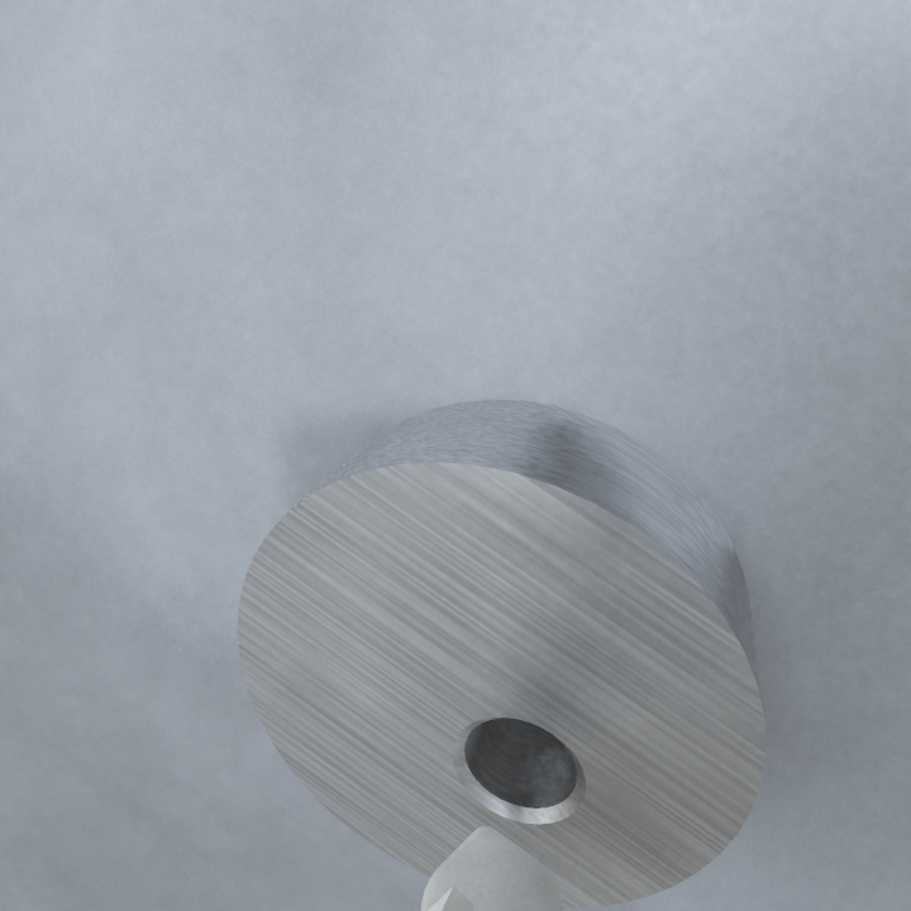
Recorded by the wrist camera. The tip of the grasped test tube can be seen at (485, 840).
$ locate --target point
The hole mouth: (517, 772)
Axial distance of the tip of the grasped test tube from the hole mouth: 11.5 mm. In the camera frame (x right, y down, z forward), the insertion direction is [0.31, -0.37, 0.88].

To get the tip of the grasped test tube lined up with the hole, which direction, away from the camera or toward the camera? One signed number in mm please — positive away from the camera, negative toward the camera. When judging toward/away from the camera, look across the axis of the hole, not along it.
-7
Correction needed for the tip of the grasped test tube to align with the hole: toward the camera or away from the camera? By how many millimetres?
7 mm toward
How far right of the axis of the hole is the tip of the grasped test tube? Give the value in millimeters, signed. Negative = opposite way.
-2
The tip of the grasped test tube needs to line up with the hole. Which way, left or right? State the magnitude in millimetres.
2 mm right
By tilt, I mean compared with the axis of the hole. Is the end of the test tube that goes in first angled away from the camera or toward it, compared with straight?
away
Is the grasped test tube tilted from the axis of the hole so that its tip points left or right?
left
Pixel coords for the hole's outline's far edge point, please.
(505, 810)
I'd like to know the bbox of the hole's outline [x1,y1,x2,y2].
[462, 725, 575, 816]
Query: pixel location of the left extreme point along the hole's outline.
(462, 750)
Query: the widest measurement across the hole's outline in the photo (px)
120
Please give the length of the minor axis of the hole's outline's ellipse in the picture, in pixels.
82
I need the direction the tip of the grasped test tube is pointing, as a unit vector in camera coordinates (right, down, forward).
[0.00, 0.00, 1.00]
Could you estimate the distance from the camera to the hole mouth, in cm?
14.7 cm
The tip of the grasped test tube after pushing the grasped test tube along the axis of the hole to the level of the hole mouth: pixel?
(501, 791)
